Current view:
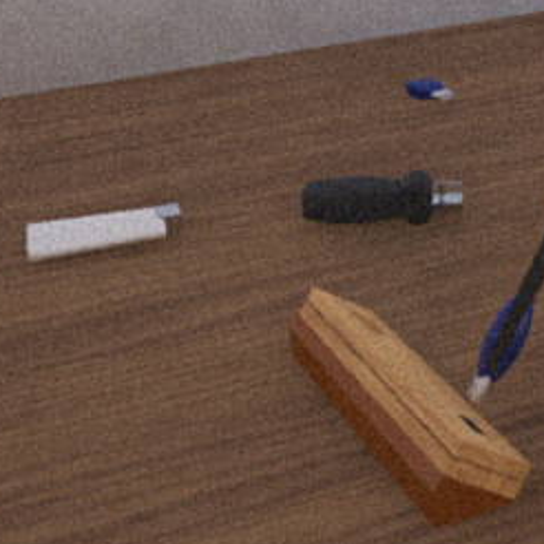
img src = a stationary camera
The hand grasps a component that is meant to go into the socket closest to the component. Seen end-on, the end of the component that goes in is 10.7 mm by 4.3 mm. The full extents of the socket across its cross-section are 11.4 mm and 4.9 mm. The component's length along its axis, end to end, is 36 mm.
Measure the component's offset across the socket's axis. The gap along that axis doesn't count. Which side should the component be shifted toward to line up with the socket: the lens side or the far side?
the lens side
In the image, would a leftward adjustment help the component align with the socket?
No
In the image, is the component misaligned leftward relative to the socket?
Yes
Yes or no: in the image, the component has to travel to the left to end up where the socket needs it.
No
